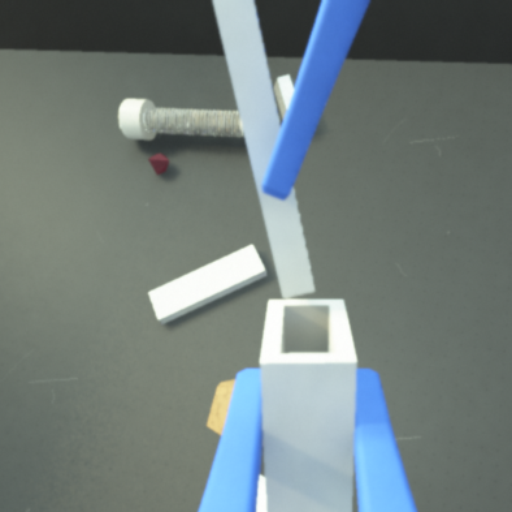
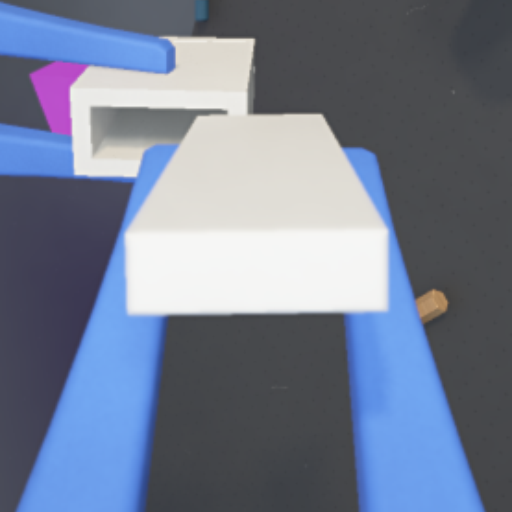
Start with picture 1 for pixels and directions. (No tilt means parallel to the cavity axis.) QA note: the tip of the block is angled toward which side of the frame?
Right
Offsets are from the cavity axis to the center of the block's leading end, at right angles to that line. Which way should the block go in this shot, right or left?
It should go right.
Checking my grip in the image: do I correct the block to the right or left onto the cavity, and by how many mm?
Right, 2.1 mm
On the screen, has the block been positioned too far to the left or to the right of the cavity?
It has been positioned too far to the left.
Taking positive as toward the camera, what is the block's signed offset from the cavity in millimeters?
-20.1 mm
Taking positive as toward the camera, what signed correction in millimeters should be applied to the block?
+20.1 mm
